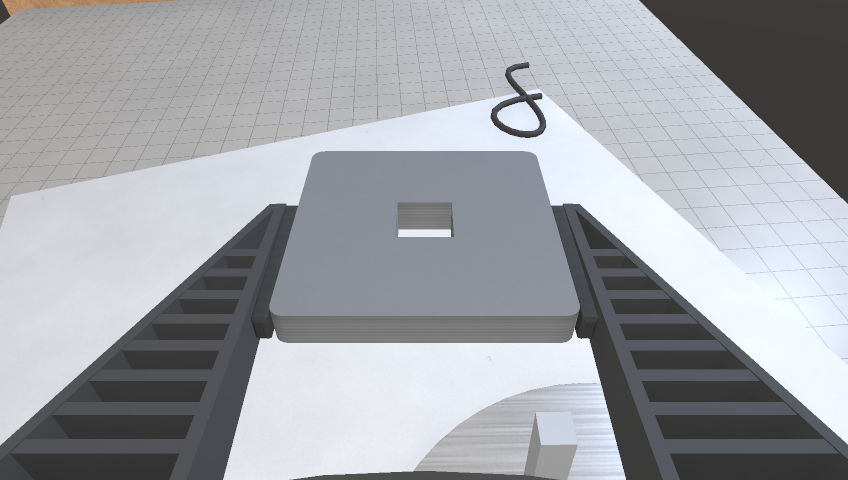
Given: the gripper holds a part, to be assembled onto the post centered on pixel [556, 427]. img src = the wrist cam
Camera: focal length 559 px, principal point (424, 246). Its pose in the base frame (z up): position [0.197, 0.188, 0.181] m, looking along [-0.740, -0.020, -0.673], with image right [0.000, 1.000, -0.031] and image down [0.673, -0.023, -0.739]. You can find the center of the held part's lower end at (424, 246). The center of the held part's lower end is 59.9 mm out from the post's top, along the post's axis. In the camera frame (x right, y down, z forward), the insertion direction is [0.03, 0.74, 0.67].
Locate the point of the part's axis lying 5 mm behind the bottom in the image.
(424, 222)
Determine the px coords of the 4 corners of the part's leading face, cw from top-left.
(317, 177), (531, 177), (575, 344), (273, 344)
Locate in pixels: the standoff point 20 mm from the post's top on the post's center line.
(568, 379)
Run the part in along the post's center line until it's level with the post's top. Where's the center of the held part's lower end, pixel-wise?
(432, 432)
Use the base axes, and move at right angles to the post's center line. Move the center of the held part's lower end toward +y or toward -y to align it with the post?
+y
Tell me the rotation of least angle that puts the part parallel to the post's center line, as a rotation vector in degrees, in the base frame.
[2, 2, 0]
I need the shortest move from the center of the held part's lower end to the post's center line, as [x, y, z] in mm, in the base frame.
[-0.6, 29.5, 0.0]
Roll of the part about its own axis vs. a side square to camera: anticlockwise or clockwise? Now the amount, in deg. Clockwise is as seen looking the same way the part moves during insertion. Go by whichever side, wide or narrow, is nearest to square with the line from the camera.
0 deg
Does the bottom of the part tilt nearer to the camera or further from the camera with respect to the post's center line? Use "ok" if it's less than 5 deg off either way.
ok
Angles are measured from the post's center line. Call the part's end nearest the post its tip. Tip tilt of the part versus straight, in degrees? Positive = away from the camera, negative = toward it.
-2°
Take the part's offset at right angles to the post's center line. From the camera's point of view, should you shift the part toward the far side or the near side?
The far side
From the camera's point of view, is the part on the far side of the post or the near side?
The near side
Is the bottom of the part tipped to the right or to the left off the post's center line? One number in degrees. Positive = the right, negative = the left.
-1
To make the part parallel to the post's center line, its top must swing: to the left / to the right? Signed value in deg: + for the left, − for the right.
1
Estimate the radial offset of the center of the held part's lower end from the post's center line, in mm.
29.5 mm
